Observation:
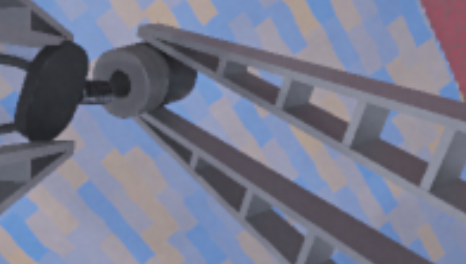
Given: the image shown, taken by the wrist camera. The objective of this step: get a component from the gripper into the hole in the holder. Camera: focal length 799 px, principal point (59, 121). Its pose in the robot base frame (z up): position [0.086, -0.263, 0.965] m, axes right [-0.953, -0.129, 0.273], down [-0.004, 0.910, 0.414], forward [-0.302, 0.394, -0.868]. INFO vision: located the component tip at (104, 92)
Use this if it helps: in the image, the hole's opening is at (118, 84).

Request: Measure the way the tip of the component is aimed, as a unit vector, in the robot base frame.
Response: [-0.84, 0.19, -0.50]
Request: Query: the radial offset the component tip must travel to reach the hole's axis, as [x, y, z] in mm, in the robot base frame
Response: [1.9, 1.2, -3.0]
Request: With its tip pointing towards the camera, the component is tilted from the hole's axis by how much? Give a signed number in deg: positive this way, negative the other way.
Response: -5
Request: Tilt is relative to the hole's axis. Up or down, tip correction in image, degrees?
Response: Up 10°
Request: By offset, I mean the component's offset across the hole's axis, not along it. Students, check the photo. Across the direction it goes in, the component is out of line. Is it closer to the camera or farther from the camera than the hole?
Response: Closer
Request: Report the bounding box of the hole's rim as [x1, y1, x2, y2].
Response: [108, 70, 129, 97]
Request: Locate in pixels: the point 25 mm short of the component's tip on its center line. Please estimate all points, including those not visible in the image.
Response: (36, 92)
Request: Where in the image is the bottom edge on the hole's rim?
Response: (122, 97)
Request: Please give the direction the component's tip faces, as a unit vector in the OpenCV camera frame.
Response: [0.64, -0.03, 0.76]
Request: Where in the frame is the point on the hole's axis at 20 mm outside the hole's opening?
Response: (67, 99)
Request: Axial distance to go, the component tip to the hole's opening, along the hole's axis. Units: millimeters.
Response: 11 mm
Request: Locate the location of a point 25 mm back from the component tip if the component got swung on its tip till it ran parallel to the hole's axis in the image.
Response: (34, 114)
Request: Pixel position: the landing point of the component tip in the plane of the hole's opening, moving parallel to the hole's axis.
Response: (130, 84)
